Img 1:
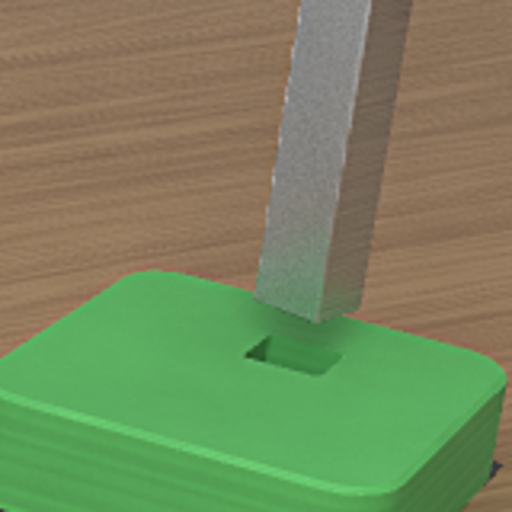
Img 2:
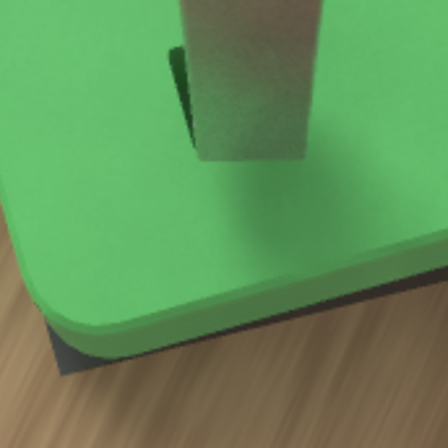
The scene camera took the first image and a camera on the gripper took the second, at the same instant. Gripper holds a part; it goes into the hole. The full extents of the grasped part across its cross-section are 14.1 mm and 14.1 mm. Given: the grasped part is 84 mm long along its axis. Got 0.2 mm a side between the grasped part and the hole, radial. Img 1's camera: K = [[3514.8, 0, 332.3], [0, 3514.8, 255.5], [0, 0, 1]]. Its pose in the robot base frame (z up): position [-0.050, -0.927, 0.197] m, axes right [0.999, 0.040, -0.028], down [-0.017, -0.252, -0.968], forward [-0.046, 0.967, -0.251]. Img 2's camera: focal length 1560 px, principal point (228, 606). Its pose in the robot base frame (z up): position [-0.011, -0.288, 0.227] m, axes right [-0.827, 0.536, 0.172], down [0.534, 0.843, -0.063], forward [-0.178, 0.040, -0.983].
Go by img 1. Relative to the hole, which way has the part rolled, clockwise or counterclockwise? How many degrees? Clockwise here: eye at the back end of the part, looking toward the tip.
clockwise, 15°

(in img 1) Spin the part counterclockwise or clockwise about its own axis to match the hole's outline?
counterclockwise

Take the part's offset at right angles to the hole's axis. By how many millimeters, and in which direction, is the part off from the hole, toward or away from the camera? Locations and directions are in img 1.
6 mm away from the camera

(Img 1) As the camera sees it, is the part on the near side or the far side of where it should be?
the far side

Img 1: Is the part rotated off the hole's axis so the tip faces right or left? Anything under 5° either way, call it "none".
none
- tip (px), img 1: (306, 304)
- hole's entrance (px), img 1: (294, 355)
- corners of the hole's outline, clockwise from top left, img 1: (241, 356), (270, 334), (346, 354), (319, 377)
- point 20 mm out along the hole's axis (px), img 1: (312, 247)
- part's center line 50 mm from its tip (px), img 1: (351, 31)
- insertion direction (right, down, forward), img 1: [-0.16, 0.94, 0.31]
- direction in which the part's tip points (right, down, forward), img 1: [-0.16, 0.94, 0.31]
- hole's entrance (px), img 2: (232, 86)
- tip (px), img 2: (251, 106)
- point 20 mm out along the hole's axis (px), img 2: (229, 30)
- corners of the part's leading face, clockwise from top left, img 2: (195, 53), (305, 51), (306, 160), (197, 162)
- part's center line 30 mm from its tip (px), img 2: (250, 16)
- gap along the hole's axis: 0.8 cm
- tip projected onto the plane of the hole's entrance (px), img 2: (251, 125)
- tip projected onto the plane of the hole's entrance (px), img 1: (300, 345)

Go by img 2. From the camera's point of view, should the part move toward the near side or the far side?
Toward the far side.

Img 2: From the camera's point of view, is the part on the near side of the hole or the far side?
The near side.
